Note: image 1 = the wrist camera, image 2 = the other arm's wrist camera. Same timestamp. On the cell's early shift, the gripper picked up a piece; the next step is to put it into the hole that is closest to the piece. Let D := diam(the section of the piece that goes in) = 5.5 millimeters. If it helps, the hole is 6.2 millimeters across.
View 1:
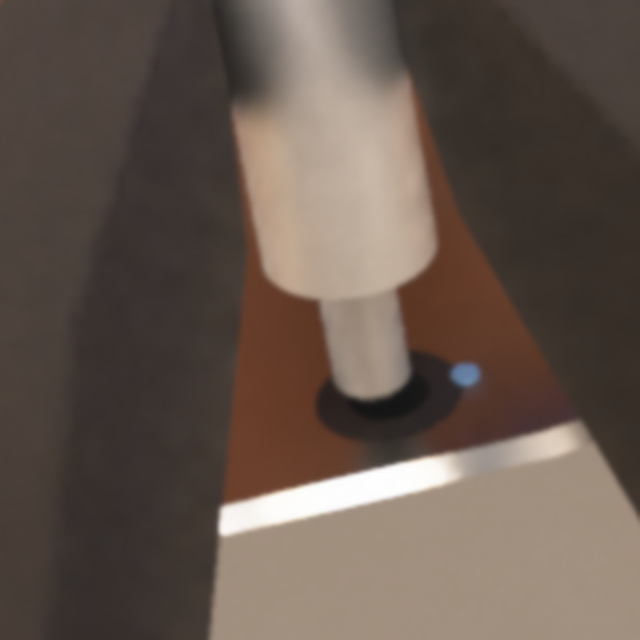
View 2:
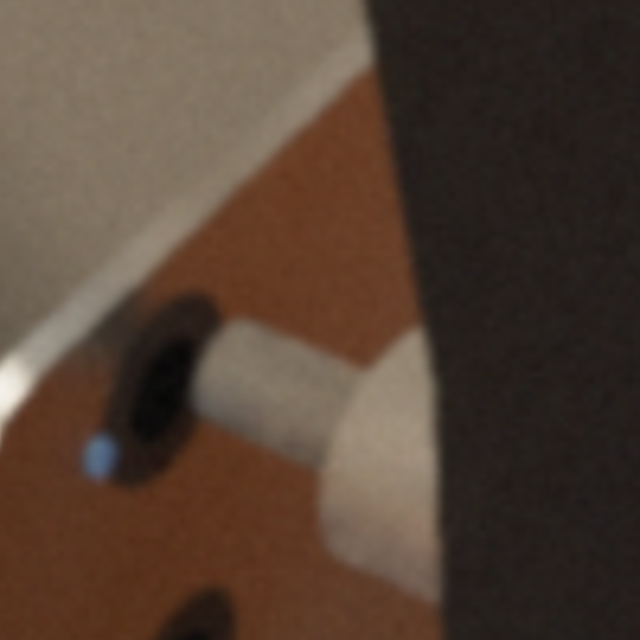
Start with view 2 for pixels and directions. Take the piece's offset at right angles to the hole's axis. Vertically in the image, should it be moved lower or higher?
Lower

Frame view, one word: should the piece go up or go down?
down

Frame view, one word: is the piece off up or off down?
up

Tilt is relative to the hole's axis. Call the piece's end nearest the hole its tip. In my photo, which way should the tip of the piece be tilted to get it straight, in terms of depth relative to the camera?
Toward the camera

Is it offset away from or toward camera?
Toward

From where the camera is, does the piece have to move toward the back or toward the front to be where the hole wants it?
back
